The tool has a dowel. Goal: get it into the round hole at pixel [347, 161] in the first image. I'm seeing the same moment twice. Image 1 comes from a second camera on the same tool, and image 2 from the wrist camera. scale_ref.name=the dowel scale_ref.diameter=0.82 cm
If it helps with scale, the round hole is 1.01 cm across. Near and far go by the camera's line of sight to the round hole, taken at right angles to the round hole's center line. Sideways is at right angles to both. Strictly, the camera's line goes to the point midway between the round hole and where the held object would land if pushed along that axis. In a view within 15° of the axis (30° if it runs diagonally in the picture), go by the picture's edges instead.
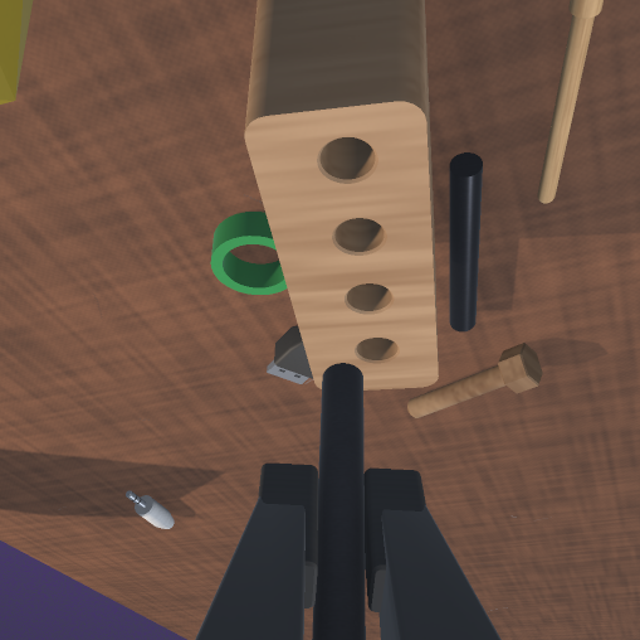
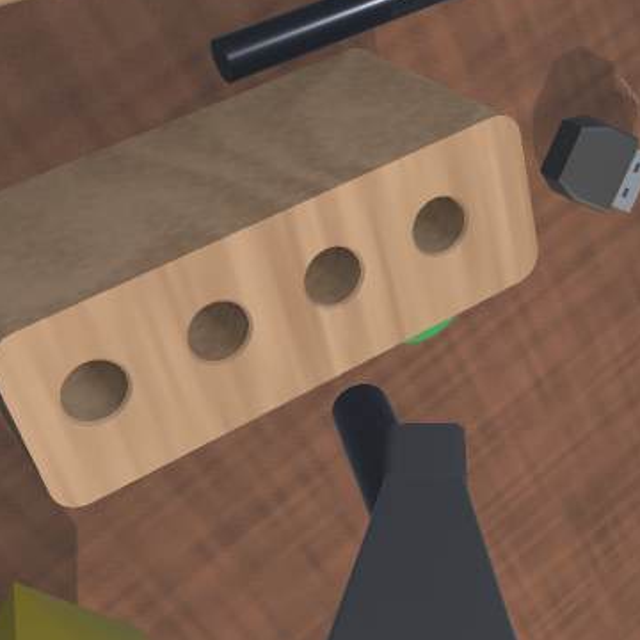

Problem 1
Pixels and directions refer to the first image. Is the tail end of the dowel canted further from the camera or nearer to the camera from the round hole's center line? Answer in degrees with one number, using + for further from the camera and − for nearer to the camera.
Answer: -17

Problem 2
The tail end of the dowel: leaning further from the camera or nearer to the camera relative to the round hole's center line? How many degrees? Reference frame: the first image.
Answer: 17° nearer

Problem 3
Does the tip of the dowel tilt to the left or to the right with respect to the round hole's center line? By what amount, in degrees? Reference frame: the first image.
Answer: 0°

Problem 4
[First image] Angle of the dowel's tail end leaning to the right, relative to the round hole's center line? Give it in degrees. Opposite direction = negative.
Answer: 0

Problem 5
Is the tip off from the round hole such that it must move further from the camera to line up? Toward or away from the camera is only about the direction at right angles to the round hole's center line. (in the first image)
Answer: No

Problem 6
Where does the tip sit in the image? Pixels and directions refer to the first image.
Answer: [342, 378]

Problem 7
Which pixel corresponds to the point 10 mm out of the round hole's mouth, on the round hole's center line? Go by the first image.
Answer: [346, 203]

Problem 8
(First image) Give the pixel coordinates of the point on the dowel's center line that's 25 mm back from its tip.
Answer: [341, 471]

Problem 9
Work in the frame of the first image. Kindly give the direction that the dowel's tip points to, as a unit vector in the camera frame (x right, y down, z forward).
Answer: [0.05, -0.75, 0.66]

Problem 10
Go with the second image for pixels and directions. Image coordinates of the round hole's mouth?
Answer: [95, 392]

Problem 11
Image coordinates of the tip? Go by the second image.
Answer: [360, 409]

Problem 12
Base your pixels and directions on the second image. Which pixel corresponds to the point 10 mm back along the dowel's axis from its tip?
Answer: [376, 447]

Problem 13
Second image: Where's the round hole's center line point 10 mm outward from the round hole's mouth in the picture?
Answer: [118, 423]

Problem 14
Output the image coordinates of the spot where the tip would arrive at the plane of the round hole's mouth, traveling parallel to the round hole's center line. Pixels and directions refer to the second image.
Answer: [273, 329]

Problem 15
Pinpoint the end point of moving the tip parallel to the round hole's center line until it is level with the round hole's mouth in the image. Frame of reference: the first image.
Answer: [345, 265]
